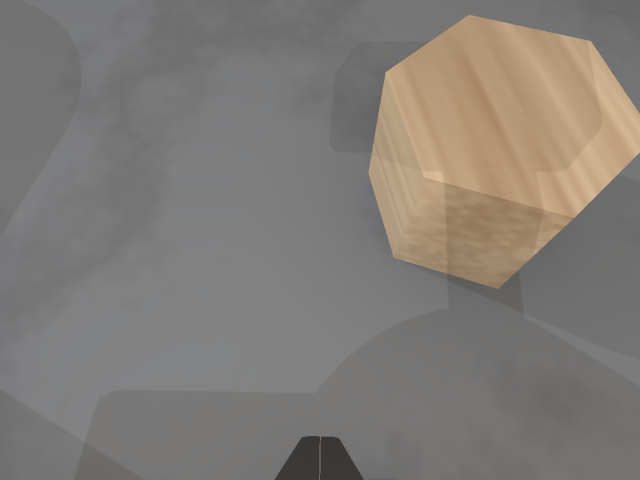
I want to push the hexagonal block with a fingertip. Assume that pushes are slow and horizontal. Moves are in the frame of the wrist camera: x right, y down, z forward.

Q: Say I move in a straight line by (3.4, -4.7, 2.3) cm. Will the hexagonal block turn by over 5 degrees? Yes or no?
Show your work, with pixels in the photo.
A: The push goes from (320, 443) to (449, 224).
In the photo, it goes mostly up.
The center of mass is at (484, 158). Projected to the push's height, it's at (472, 178).
The push's line passes through the center of mass.
Pushing up, through the center of mass, slides it with almost no turn.
Answer: No
